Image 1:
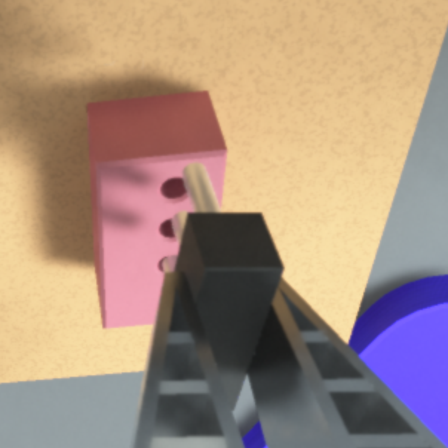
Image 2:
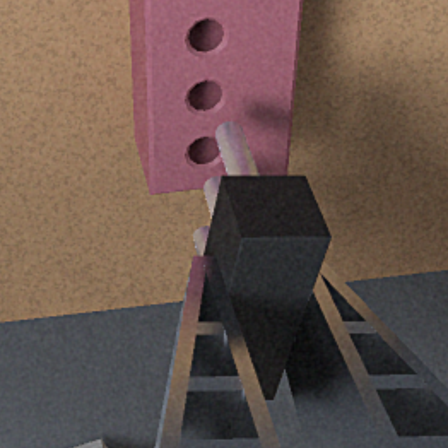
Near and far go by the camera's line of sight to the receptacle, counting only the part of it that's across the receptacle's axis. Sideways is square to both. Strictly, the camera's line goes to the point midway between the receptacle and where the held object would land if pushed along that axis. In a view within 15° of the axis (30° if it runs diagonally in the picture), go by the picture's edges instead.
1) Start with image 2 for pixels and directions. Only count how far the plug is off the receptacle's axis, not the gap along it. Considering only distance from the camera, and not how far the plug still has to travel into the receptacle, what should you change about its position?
Move it closer to the camera
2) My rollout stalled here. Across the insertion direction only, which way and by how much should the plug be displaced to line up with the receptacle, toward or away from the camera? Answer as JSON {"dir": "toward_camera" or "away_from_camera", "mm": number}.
{"dir": "toward_camera", "mm": 12}
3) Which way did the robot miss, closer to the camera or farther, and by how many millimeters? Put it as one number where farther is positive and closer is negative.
+12 mm
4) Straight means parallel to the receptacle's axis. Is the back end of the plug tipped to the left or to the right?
left
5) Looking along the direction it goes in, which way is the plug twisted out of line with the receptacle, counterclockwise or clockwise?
It's twisted 8° clockwise out of line.
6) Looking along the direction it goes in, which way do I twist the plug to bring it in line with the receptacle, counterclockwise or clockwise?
Twist it 8° counterclockwise.
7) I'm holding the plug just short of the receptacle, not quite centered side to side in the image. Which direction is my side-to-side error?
Leftward.
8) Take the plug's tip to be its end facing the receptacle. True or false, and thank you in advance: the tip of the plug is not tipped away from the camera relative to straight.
True
